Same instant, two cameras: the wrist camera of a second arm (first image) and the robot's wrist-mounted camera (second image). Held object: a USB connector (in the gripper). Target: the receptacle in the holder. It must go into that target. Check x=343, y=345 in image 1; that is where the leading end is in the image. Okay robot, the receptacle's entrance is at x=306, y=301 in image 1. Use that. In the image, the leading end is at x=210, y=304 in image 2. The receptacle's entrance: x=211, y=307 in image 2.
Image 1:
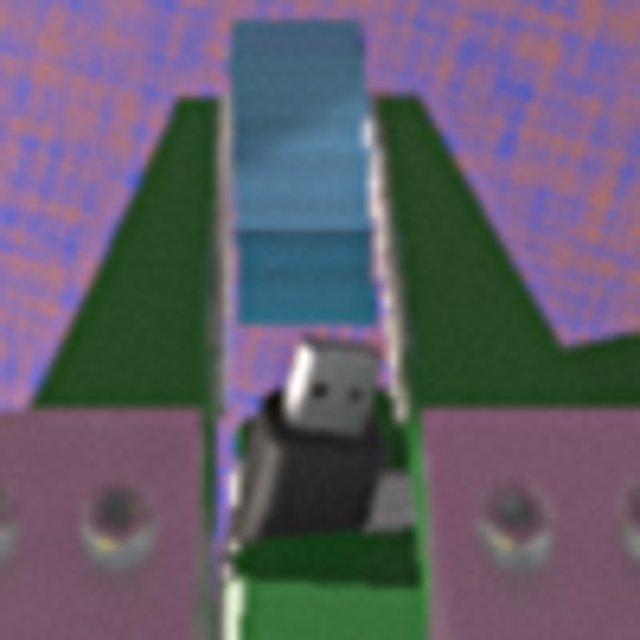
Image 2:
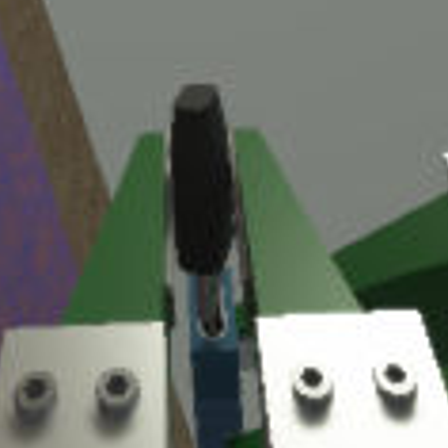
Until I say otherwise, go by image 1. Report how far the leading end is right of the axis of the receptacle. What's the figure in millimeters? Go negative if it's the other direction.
+3.3

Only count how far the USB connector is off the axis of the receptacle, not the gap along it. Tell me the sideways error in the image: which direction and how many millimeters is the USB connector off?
Right, 3.3 mm

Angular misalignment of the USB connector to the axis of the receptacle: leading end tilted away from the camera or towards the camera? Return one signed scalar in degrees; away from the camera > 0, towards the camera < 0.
0

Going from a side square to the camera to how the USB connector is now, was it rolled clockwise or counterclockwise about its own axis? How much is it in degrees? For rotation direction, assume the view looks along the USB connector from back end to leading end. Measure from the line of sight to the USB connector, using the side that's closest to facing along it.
28 degrees clockwise

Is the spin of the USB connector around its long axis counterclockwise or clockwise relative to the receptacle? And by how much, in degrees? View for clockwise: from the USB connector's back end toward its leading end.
15 degrees clockwise

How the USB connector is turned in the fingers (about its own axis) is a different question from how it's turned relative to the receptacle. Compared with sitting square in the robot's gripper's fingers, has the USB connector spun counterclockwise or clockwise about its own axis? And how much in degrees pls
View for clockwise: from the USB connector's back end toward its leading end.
15 degrees clockwise

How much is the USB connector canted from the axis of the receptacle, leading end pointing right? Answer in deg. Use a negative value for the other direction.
+18
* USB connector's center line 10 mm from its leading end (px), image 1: x=315, y=454
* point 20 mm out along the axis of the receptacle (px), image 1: x=316, y=530
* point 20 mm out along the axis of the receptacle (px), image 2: x=203, y=189
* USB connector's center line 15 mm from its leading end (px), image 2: x=202, y=192
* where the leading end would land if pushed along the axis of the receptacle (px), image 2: x=212, y=328
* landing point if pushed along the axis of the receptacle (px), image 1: x=341, y=300
